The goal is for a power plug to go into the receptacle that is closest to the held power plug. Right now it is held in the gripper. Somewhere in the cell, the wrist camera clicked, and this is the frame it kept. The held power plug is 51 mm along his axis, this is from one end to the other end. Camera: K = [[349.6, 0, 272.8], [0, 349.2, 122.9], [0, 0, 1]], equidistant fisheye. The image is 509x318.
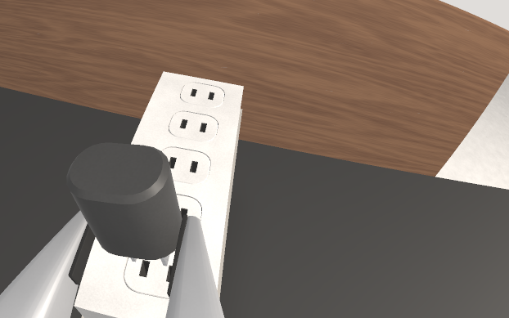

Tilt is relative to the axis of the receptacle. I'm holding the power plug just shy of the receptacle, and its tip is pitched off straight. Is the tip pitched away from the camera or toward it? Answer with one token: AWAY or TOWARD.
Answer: TOWARD
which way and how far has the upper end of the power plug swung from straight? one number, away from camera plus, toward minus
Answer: +5°
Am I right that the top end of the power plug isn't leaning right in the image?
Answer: Yes
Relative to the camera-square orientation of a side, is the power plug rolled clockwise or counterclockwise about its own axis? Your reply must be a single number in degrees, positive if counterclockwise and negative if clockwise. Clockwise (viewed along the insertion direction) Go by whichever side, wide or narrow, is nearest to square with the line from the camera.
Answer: -34
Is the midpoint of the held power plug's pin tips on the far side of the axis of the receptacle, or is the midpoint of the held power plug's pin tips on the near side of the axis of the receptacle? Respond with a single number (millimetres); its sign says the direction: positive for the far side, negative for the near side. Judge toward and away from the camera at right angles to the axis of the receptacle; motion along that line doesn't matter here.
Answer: -5
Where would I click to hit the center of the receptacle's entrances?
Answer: (157, 271)
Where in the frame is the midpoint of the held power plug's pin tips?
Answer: (151, 257)
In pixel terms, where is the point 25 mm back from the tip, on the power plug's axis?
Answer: (135, 220)
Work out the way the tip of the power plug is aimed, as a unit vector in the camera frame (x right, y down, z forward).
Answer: [-0.06, 0.77, 0.63]
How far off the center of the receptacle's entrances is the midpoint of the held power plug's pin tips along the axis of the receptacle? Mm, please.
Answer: 27 mm
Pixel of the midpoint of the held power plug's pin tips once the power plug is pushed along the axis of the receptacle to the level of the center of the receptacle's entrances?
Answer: (155, 281)
